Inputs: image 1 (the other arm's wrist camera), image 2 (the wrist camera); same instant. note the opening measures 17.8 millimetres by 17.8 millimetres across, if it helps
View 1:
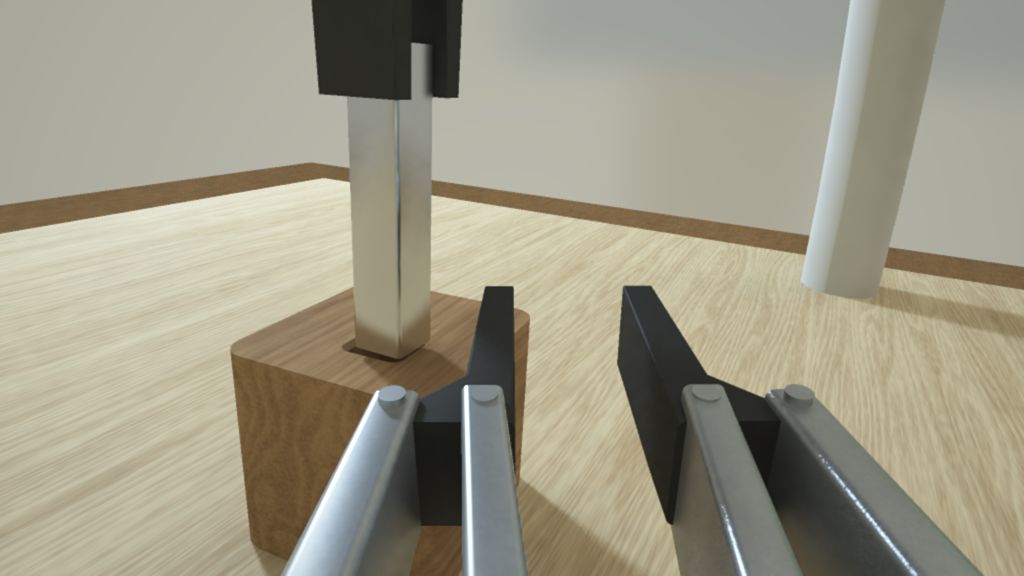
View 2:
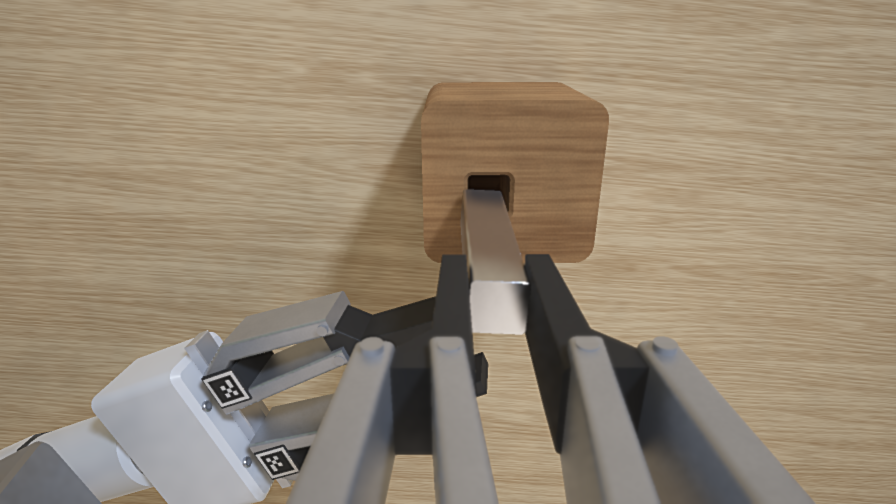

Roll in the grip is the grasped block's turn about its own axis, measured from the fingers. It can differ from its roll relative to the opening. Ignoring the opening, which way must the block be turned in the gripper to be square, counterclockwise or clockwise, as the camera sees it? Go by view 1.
It must be turned counterclockwise in the gripper.

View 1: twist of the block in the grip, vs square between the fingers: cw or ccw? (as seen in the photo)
cw

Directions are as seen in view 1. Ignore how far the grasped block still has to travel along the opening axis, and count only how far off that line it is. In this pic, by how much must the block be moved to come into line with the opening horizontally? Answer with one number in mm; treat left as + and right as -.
+1.8 mm

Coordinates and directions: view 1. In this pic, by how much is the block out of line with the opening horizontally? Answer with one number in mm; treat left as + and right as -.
-1.8 mm

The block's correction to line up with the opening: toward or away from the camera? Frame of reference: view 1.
Away

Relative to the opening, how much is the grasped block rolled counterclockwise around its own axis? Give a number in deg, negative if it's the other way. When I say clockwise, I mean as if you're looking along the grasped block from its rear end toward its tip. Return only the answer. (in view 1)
-3.1

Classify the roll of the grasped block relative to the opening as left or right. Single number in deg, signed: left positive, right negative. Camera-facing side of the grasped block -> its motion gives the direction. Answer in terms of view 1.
3.1

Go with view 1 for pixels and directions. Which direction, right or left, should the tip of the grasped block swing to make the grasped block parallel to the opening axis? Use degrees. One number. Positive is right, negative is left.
0.0
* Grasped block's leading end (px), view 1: (393, 342)
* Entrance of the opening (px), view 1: (387, 342)
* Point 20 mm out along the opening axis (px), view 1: (386, 280)
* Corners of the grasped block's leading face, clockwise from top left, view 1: (353, 346), (387, 327), (432, 339), (399, 359)
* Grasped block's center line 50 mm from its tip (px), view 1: (391, 171)
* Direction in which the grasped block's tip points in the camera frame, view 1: [-0.05, 0.94, 0.33]
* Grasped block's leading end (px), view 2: (480, 208)
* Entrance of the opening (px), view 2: (488, 196)
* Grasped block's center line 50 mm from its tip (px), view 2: (489, 258)
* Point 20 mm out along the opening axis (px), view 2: (492, 212)
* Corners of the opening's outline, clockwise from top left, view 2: (467, 175), (511, 175), (509, 216), (467, 216)
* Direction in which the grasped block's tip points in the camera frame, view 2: [0.00, -0.40, 0.91]
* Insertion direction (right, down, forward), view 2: [0.00, -0.40, 0.91]
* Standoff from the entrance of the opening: 2.3 mm
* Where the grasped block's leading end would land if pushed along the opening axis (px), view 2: (480, 206)
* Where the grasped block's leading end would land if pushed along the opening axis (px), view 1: (393, 350)
